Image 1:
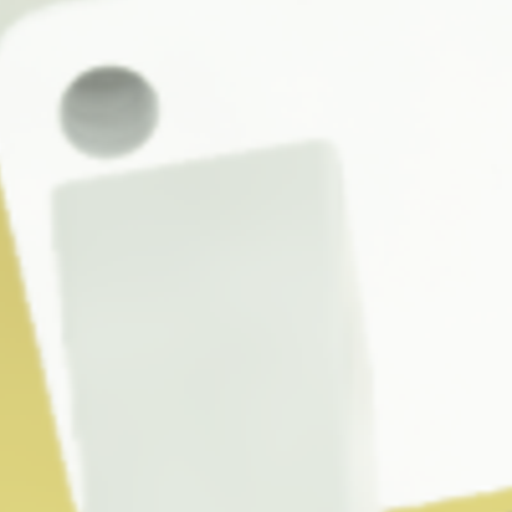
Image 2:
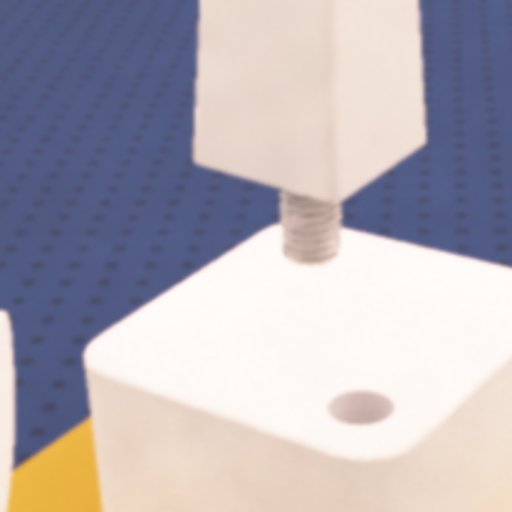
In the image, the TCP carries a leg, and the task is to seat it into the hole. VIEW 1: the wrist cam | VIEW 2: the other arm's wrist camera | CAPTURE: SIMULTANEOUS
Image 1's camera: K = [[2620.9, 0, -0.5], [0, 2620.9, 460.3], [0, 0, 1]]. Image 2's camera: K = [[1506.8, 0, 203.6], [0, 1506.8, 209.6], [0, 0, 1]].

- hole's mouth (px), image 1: [108, 113]
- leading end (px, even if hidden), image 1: [206, 203]
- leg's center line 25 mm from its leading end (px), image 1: [215, 322]
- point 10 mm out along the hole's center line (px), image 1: [114, 152]
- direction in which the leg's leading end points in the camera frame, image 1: [0.03, -0.52, 0.85]
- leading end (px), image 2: [310, 253]
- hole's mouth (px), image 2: [360, 407]
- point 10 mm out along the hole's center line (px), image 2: [358, 355]
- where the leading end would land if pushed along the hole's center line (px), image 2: [317, 395]
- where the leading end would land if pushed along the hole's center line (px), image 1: [182, 94]
